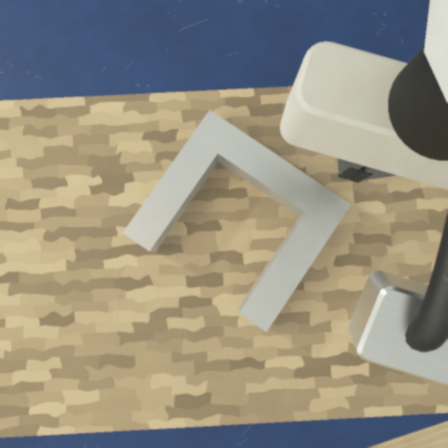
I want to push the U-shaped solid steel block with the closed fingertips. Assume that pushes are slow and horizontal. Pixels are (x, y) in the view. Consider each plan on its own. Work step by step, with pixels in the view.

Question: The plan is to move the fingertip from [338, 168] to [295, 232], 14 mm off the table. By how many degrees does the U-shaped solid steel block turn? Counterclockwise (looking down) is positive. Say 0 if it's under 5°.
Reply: Center of mass: [245, 208]
Looking along the push, its line passes 49 mm left of the center of mass.
Pushing on the left turns it clockwise.
Answer: -23

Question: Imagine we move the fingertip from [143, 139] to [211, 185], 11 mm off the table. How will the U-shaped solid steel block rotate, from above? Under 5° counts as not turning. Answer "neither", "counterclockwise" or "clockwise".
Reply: Center of mass: [245, 208]
Looking along the push, its line passes 1 mm left of the center of mass.
That leaves almost no lever to turn it.
Answer: neither

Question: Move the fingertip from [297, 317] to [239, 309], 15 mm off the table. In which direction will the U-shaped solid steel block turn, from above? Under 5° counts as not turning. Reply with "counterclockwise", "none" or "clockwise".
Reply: Center of mass: [245, 208]
Looking along the push, its line passes 90 mm left of the center of mass.
Pushing on the left turns it clockwise.
Answer: clockwise

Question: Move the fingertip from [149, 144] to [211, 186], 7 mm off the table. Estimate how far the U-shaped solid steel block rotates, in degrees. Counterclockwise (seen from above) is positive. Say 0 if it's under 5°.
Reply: Center of mass: [245, 208]
Looking along the push, its line passes 1 mm left of the center of mass.
That leaves almost no lever to turn it.
Answer: 0
